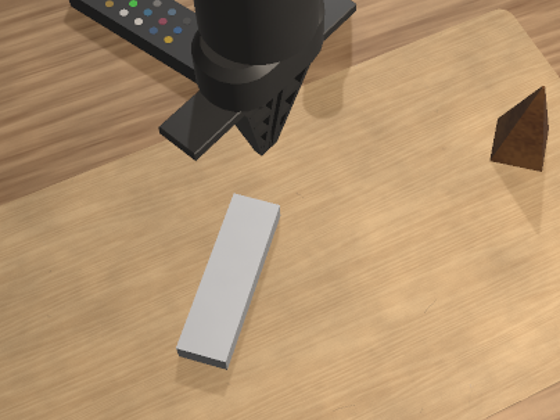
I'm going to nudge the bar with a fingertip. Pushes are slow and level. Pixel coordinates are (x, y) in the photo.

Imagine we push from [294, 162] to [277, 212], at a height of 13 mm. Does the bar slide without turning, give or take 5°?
Yes.
